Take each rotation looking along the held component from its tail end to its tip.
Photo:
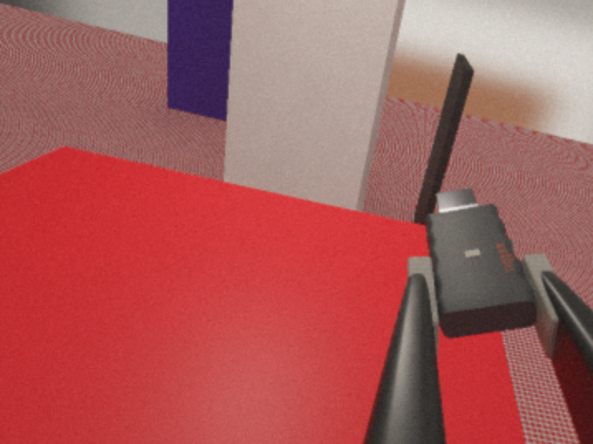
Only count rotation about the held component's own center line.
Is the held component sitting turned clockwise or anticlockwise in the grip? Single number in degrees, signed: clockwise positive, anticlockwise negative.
-9

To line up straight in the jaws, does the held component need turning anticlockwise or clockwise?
Clockwise
